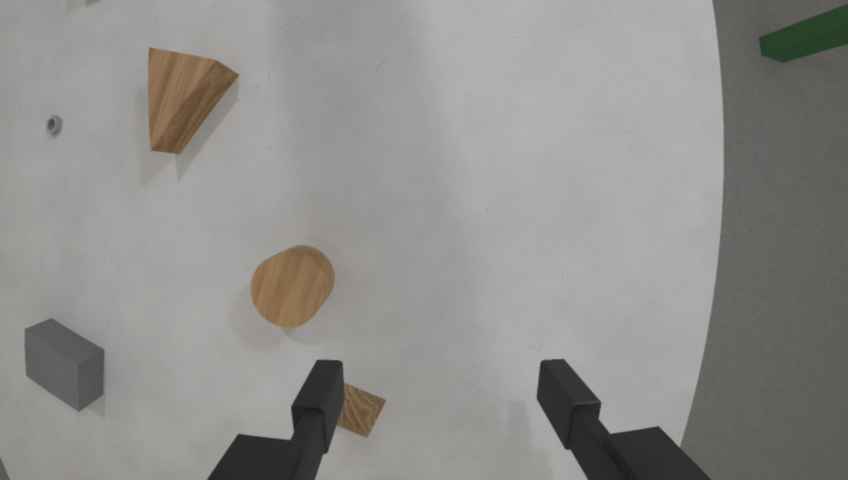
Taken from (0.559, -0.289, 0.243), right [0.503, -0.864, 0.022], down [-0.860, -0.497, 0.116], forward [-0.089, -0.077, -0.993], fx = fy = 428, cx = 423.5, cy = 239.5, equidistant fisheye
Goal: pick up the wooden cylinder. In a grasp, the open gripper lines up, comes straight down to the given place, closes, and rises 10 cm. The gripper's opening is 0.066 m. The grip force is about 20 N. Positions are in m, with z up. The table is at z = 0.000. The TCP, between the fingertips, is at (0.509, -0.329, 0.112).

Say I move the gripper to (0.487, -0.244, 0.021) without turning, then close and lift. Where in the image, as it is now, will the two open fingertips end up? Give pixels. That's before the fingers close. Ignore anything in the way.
(223, 264) and (335, 267)

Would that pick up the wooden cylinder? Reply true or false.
true
